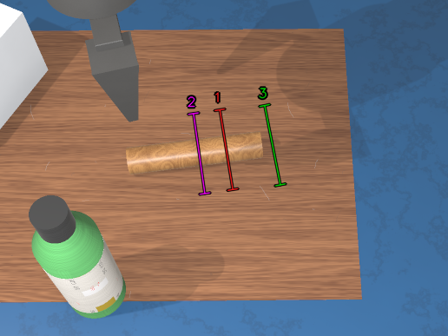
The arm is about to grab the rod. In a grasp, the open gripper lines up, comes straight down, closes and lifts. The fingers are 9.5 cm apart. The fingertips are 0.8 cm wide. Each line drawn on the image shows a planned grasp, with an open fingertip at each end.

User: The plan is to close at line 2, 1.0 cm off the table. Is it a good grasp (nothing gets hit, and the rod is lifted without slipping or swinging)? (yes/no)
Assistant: yes
